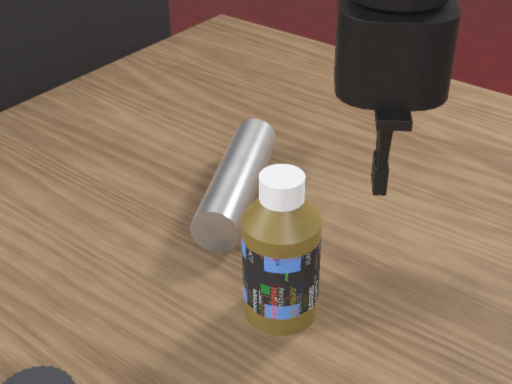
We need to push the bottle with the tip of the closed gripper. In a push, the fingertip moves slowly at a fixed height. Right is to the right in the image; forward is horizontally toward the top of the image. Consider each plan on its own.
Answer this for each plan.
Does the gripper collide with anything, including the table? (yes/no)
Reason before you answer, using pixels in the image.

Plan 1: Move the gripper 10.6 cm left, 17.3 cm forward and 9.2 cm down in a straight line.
Path of the gripper's tip: [378, 186] to [220, 165]
Height above the table: 10.4 cm to 1.2 cm
After 16.6 cm, a finger hits the solid steel rod at [247, 162].
Answer: yes

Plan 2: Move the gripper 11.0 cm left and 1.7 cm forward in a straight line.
Path of the gripper's tip: [378, 186] to [197, 172]
Height above the table: 10.4 cm to 10.4 cm
After 4.0 cm, a finger hits the bottle at [305, 178].
Answer: yes

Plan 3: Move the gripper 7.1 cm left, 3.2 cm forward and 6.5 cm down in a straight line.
Path of the gripper's tip: [378, 186] to [261, 239]
Height above the table: 10.4 cm to 3.9 cm
After 4.2 cm, a finger hits the bottle at [319, 217].
Answer: yes
